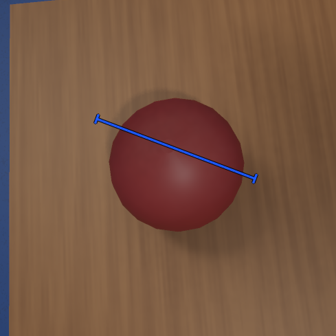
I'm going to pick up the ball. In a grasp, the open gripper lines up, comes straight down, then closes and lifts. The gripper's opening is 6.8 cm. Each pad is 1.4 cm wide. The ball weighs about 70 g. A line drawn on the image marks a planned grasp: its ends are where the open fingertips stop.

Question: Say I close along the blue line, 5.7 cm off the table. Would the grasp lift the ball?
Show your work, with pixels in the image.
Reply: Open fingertips: [96, 118] and [254, 178]
Way in: clear.
The fingers overlap it by 0.3 cm from their tips.
They meet a corner or a slope.
That's too steep for friction to hold.
Answer: No
